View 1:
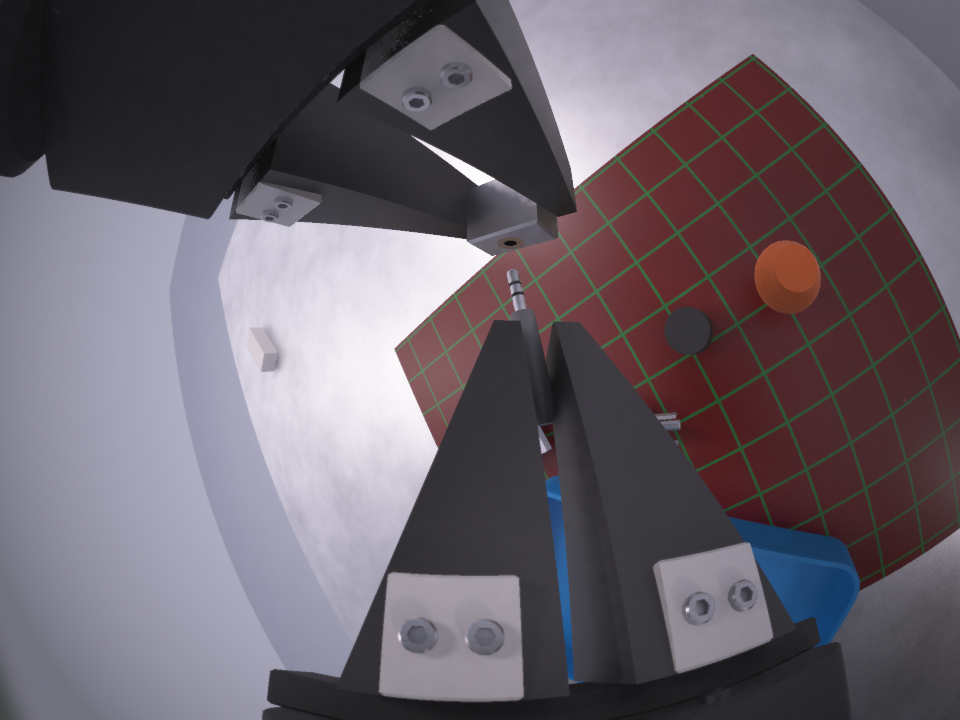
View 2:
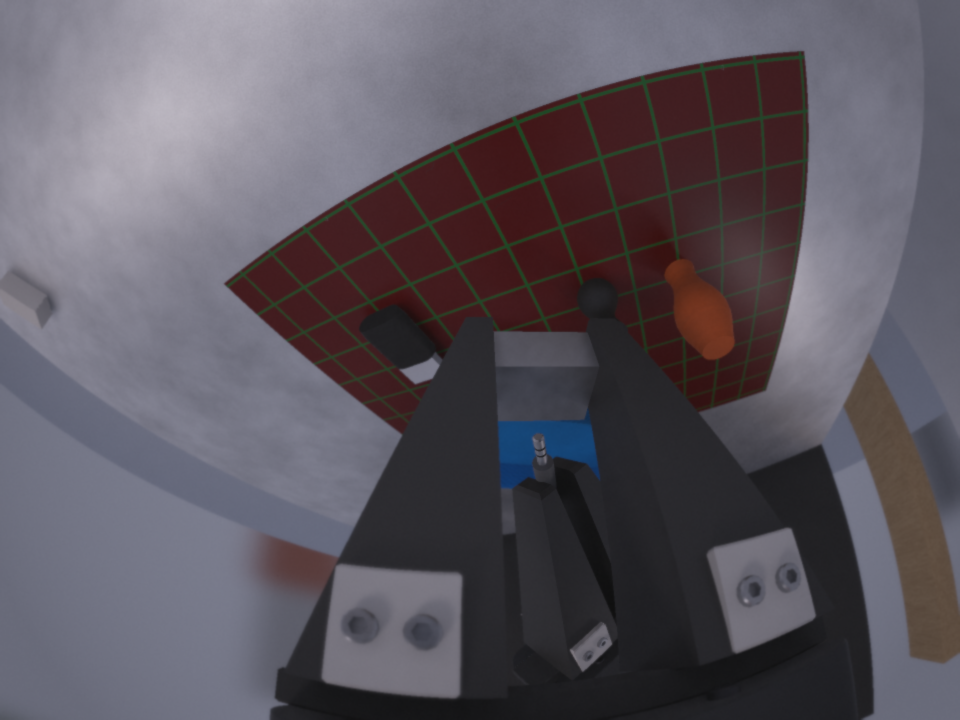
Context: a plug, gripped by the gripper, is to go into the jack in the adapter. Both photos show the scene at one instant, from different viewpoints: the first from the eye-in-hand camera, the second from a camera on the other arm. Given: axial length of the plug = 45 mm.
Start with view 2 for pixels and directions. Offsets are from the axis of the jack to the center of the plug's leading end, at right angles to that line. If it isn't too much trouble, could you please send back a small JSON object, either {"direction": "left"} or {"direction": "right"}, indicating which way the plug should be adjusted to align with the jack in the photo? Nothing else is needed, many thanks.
{"direction": "left"}

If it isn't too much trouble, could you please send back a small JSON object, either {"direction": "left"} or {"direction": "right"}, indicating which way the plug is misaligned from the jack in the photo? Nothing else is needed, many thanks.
{"direction": "right"}

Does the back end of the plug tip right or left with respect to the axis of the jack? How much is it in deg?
right, 13 degrees

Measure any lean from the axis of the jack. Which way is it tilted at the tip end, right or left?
left

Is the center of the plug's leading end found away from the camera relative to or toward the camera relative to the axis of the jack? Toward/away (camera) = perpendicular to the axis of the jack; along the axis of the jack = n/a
toward

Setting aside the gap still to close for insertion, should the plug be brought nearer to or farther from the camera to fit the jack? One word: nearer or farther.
farther
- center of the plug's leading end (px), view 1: (512, 271)
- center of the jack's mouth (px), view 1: (510, 243)
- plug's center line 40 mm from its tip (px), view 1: (541, 405)
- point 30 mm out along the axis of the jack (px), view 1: (512, 336)
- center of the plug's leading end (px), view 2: (538, 436)
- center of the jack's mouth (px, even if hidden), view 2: (531, 402)
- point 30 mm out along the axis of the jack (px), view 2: (523, 461)
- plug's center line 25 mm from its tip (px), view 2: (545, 479)
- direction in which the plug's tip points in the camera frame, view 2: [-0.22, -0.74, -0.63]
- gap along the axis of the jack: 11.3 mm
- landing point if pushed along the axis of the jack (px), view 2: (542, 412)
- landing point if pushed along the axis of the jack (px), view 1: (511, 236)

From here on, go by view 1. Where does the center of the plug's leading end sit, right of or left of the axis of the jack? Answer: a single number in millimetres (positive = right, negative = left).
0.3
